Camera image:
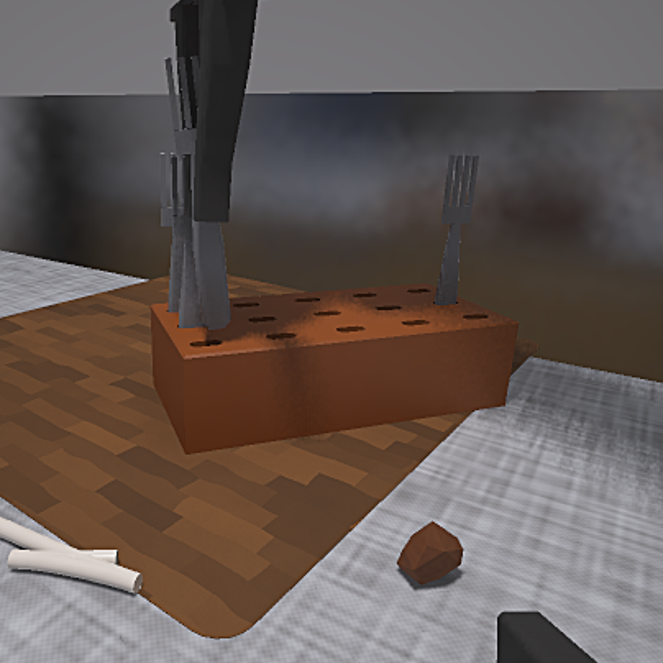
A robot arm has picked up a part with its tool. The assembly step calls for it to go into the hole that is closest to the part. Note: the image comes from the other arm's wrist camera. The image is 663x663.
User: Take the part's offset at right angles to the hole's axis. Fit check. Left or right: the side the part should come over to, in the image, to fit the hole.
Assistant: Left
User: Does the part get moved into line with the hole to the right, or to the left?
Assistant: left
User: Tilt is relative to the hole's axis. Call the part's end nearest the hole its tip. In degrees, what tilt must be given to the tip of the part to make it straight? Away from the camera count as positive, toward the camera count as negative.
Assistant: -6°
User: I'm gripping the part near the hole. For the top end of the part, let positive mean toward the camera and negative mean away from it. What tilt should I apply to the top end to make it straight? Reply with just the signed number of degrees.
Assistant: -6
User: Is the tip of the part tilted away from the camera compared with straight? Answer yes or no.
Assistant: yes
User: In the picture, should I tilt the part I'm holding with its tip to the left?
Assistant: Yes
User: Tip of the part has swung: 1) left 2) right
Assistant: 2
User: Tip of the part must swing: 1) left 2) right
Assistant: 1
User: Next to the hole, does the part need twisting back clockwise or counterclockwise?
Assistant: counterclockwise
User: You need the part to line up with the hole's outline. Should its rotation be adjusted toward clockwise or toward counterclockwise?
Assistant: It should be adjusted toward counterclockwise.
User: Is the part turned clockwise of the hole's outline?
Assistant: Yes.
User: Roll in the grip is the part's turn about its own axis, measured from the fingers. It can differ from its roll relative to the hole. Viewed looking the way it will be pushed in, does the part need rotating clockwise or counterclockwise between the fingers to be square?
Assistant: counterclockwise
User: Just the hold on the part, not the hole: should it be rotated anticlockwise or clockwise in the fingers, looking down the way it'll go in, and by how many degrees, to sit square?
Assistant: Anticlockwise, 12°
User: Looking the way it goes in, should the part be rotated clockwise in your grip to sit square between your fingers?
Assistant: No
